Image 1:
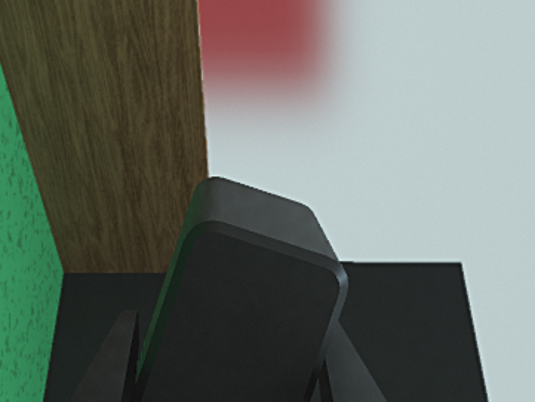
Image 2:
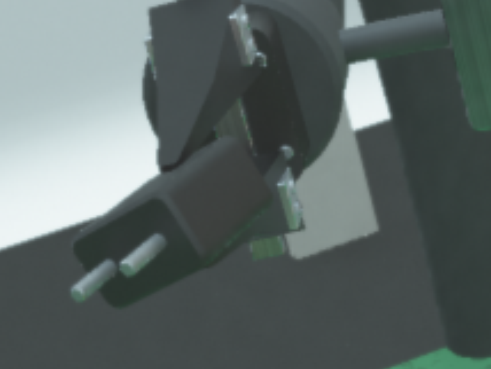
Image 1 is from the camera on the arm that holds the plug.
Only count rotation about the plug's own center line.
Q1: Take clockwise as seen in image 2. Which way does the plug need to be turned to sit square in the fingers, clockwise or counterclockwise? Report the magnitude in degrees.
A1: Clockwise, 19°
